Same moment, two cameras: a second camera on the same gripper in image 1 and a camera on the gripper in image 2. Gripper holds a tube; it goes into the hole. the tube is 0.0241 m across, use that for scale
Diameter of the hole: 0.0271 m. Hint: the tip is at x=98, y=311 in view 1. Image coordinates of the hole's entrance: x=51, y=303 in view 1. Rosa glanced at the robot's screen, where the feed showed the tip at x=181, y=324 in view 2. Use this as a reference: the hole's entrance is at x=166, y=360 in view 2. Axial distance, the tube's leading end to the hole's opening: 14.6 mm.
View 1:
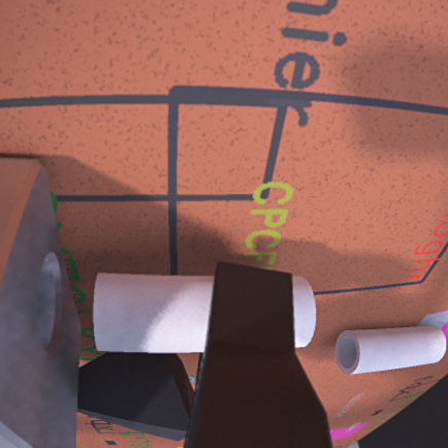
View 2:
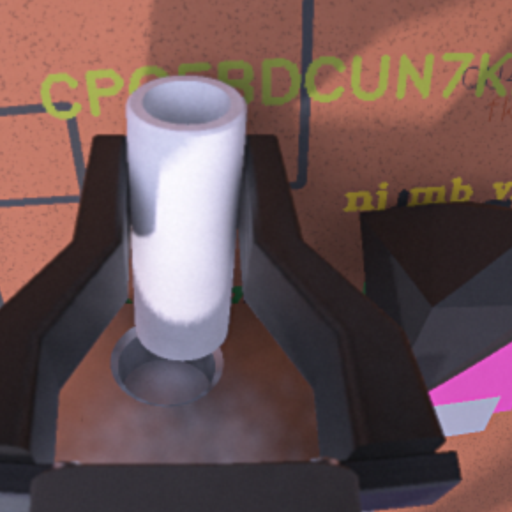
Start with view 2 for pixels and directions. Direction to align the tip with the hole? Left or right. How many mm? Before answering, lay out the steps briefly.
Tip at x=181, y=324, hole at x=166, y=360
Gap along the axis ≈ 14.6 mm
Pushed straight in, it lands at x=180, y=359
Its miss has a component of 14.0 px right
Scale that way ≈ 3.63 px/mm
Offset = 14.0 / 3.63 = 3.9 mm
Answer: Left, 3.9 mm
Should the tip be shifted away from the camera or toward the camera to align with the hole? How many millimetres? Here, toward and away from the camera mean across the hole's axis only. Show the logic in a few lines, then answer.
View 2: tip at x=181, y=324, hole at x=166, y=360
View 1: tip at x=98, y=311, hole at x=51, y=303
Let g be the gap along the axis, d the offset away from view 2's camera, and s the offset to the right in view 2
s ≈ 3.9 mm
In view 2 it looks 9.4 mm out along the axis: 0.62 g + 0.78 d - 0.01 s = 9.4
In view 1 it looks 15.0 mm out along the axis: 0.97 g + 0.13 d + 0.21 s = 15.0
Solving: g = 14.5 mm, d = 0.5 mm
Answer: Toward, 0.5 mm
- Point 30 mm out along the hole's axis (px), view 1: x=148, y=308
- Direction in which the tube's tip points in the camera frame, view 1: [-0.95, -0.05, -0.30]
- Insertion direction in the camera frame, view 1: [-0.95, -0.05, -0.30]
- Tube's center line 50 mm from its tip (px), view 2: x=185, y=167
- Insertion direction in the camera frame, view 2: [0.00, 0.79, 0.61]
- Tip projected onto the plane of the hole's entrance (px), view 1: x=53, y=309
